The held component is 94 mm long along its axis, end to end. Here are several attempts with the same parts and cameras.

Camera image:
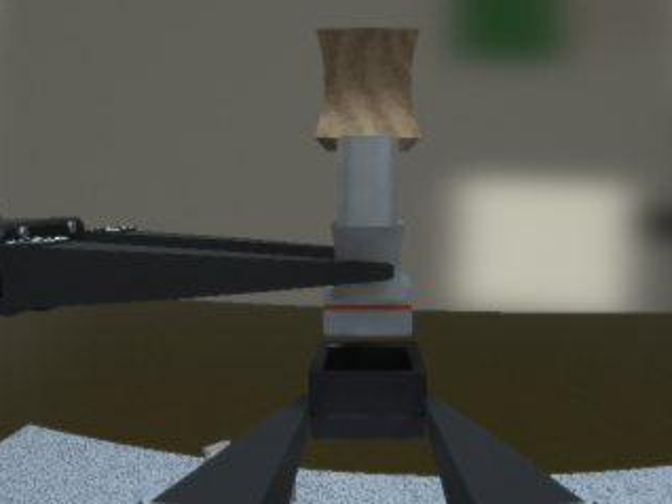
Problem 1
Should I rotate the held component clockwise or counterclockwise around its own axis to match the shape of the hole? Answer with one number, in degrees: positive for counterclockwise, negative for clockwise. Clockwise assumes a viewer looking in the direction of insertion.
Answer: 0.0

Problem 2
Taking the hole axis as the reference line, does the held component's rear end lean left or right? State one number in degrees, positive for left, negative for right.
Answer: 0.0

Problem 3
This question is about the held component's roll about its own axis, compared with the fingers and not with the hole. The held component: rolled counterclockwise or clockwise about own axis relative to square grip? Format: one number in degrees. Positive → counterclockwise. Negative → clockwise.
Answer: 0.0

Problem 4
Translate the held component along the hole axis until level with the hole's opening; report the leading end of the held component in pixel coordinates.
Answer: [367, 356]

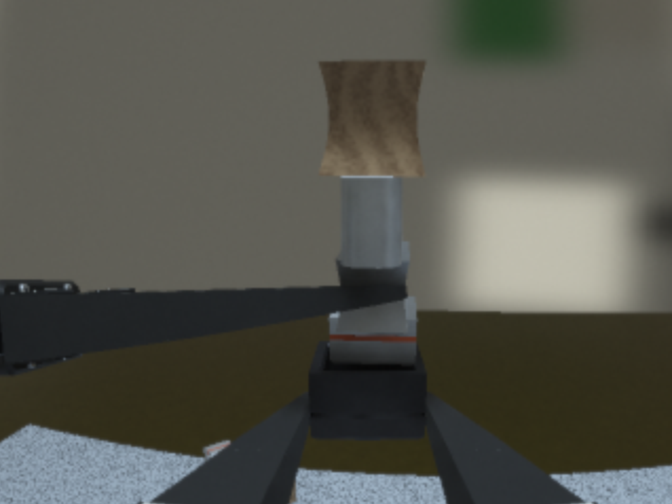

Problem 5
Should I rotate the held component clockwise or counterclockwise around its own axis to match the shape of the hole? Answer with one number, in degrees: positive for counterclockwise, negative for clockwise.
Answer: 4.0

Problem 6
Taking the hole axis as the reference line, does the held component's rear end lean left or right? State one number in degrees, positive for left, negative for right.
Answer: -0.2

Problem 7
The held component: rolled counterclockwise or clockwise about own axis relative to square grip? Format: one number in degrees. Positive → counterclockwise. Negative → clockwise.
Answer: -8.1

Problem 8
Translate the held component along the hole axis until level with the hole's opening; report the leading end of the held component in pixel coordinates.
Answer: [374, 354]

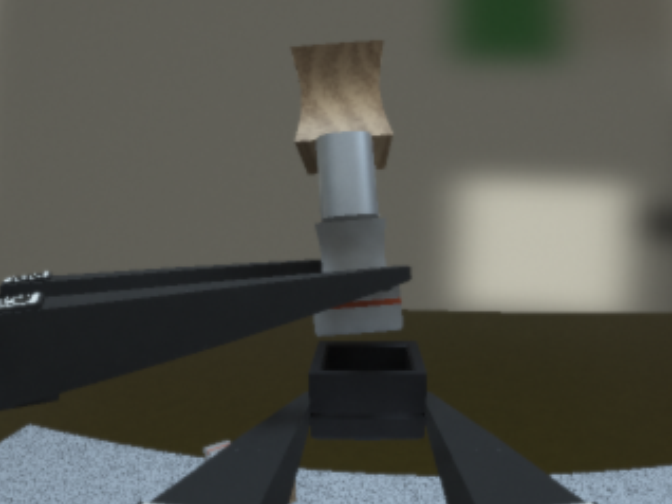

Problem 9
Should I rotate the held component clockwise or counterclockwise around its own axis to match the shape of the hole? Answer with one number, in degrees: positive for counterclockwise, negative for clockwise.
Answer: -1.6

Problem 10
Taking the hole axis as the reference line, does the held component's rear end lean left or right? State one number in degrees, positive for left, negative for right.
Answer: 4.6

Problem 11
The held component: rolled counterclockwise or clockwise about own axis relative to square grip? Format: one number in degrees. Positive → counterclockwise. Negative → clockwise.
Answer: -31.0

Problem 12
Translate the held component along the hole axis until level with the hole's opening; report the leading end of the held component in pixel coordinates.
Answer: [359, 356]

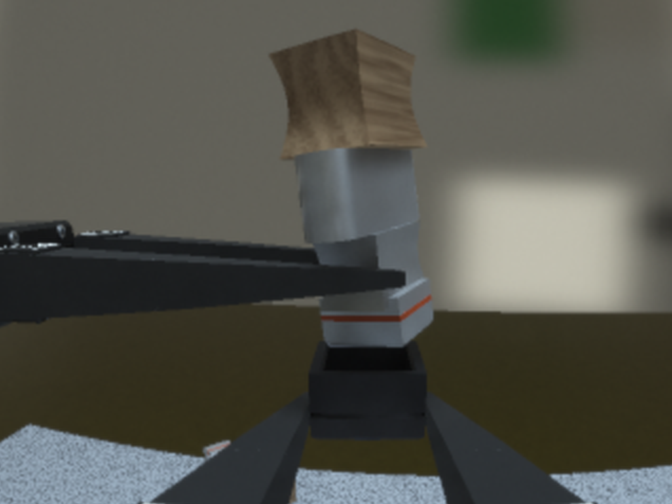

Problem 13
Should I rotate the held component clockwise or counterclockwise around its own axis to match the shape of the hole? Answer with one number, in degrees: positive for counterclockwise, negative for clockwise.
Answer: 26.6

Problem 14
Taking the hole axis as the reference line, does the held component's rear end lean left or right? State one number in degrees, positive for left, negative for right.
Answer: 6.9

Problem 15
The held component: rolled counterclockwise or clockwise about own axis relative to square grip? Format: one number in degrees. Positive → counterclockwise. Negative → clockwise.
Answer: -30.1

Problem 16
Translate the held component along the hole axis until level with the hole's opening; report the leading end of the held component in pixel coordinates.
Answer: [381, 358]
